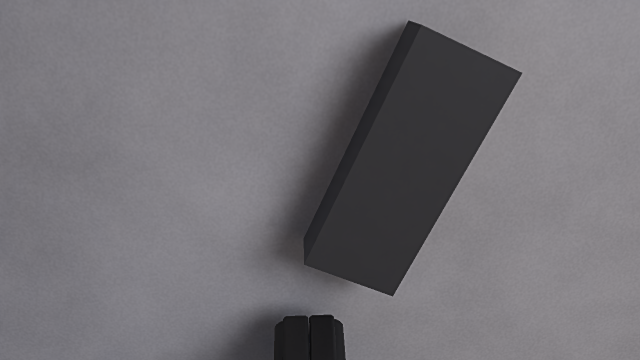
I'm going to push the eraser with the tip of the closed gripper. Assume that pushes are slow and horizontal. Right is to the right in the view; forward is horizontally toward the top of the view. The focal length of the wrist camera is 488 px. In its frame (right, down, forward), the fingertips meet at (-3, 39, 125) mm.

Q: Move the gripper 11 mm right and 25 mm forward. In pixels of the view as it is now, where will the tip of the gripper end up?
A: (354, 247)

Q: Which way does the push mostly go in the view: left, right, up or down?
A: up

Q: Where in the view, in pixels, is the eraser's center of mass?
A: (400, 165)

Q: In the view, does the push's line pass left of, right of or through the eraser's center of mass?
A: Through it

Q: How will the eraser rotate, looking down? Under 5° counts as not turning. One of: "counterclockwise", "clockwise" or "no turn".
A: no turn
